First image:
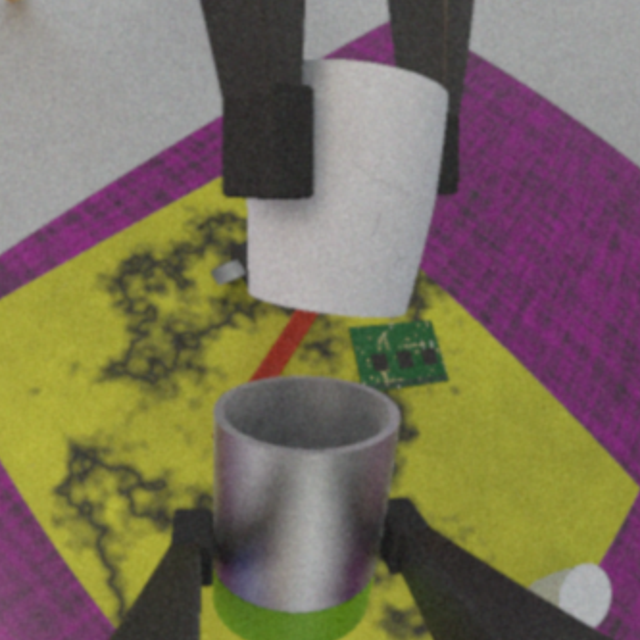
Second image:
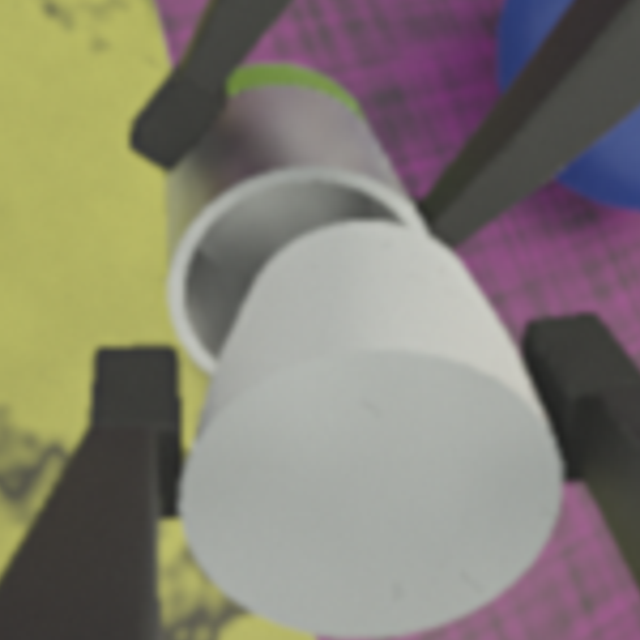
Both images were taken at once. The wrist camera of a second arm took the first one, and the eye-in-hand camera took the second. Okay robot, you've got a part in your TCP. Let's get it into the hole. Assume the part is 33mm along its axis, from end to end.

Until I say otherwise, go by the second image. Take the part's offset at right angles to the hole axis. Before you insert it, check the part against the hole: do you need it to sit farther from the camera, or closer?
Farther

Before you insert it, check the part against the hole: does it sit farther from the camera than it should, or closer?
Closer

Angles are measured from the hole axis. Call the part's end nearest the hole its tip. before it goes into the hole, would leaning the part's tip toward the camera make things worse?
no

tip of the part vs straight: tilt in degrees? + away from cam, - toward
+2.8°

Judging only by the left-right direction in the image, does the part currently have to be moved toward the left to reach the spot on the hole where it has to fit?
Yes

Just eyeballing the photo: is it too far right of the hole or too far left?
It's too far right.

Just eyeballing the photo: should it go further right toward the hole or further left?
It should go further left.

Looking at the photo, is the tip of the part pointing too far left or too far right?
It's pointing too far right.
